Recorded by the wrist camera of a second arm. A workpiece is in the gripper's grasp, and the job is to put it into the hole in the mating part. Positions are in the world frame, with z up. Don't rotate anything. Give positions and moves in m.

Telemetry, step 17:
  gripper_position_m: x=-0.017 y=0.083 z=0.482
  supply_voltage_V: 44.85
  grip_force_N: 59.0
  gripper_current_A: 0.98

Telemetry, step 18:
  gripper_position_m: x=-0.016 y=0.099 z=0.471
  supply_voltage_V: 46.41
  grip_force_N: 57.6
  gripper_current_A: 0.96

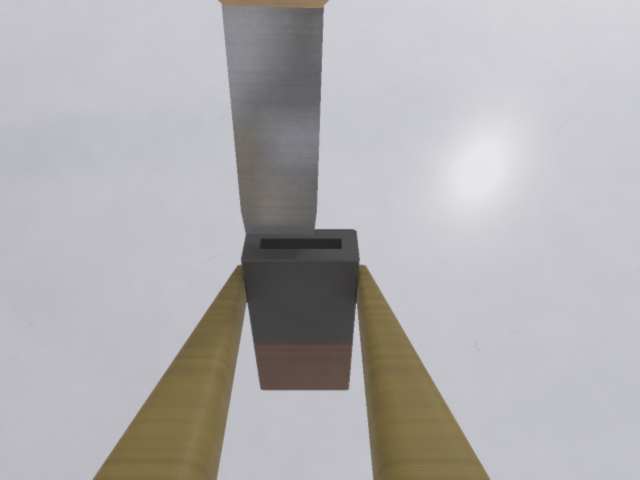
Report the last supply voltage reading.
46.41 V

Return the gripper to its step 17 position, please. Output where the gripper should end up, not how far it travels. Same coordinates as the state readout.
x=-0.017 y=0.083 z=0.482

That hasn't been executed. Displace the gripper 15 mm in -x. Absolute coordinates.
x=-0.031 y=0.099 z=0.471
